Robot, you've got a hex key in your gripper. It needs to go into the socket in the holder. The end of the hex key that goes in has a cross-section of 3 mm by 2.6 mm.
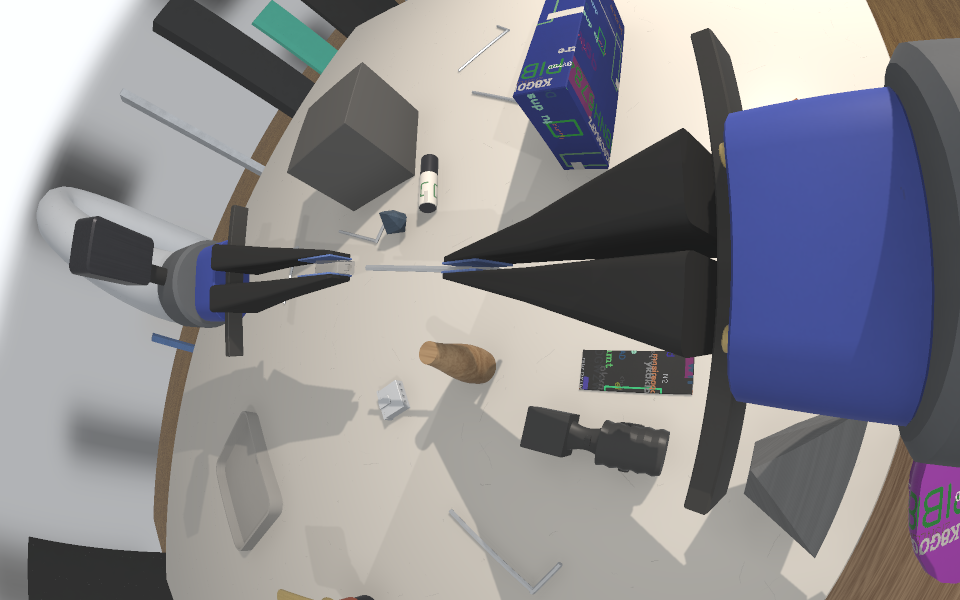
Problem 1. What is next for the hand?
It's lined up and straight, so push it straight in.
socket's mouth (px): (349, 267)
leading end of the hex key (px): (366, 267)
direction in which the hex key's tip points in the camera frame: [-0.92, -0.06, 0.39]
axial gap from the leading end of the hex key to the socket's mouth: 11.5 mm
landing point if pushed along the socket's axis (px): (349, 267)
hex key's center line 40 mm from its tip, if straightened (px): (437, 269)
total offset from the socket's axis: 0.0 mm
